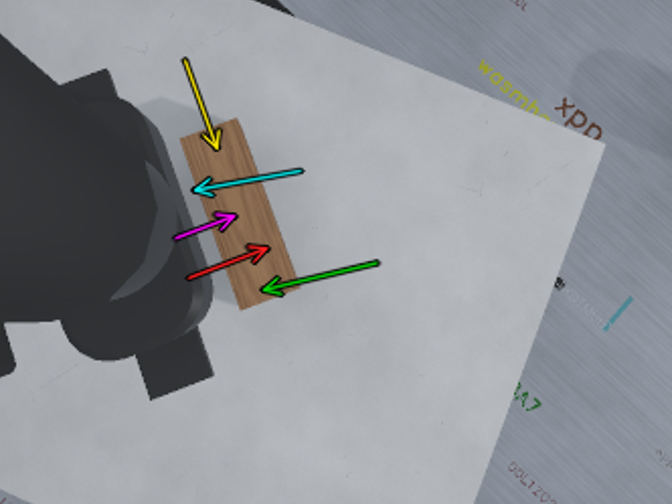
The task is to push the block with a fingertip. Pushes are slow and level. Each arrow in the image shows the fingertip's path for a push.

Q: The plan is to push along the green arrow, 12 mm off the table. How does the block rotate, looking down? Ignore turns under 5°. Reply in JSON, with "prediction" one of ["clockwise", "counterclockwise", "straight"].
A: {"prediction": "clockwise"}
